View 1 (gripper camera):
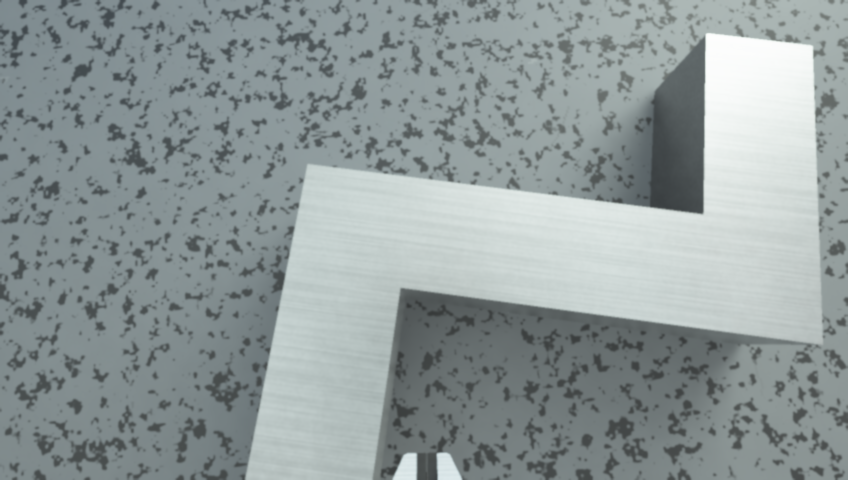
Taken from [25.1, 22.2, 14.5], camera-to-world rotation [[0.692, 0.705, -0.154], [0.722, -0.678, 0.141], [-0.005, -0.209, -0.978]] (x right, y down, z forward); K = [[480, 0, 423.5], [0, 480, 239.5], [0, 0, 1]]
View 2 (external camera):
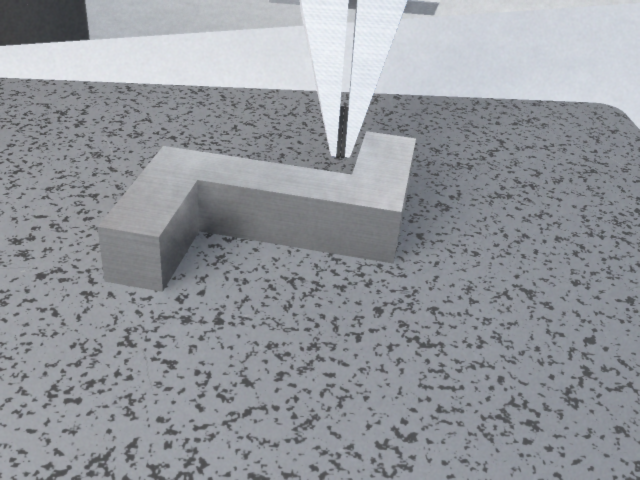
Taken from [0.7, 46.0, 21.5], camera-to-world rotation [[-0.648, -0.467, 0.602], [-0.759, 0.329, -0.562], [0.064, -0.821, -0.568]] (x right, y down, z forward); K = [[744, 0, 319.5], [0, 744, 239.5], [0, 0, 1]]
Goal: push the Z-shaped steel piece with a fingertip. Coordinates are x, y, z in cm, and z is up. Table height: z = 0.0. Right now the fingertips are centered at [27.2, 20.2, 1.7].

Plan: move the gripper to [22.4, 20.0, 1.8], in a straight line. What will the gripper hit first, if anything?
The Z-shaped steel piece

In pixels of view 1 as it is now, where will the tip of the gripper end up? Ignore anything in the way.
[292, 326]
